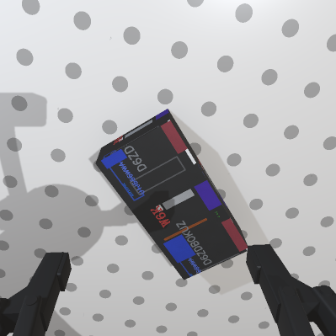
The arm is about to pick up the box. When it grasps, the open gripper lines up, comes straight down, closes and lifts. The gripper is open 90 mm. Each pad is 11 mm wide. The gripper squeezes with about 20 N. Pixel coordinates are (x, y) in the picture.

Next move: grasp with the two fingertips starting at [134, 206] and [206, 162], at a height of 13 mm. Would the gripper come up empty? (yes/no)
no
